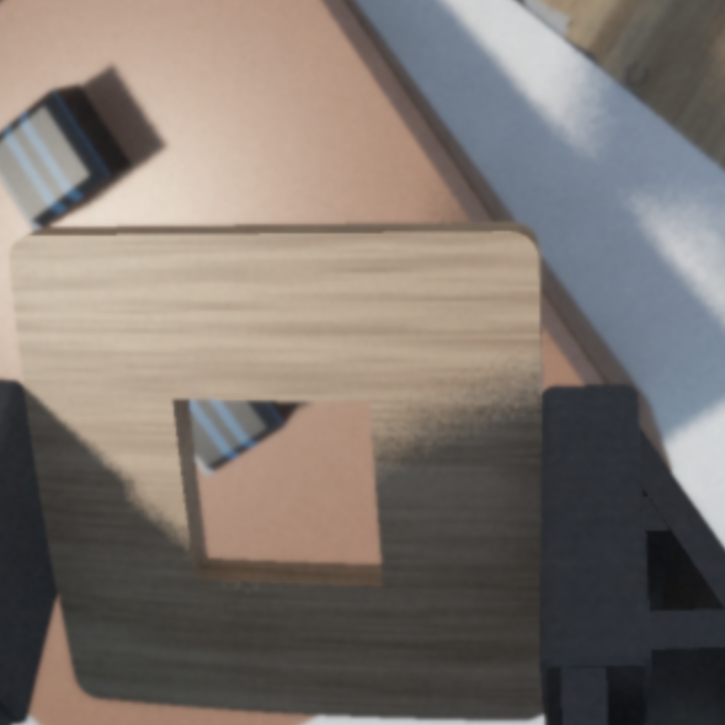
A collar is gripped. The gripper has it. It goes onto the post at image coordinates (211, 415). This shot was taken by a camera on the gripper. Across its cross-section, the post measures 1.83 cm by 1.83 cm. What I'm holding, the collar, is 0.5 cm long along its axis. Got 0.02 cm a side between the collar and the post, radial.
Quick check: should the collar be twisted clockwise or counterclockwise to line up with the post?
counterclockwise
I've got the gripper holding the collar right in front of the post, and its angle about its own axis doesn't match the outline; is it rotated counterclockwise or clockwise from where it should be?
It's rotated 33° clockwise from where it should be.
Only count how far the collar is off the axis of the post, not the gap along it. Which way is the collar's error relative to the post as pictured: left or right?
Right
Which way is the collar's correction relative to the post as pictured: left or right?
Left
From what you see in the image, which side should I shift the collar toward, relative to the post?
The left
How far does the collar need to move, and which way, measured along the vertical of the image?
25.7 mm toward the bottom
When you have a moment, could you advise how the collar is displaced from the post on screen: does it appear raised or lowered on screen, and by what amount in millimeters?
Raised, 25.7 mm
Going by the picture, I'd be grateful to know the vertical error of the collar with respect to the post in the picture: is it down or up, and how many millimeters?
Up, 25.7 mm
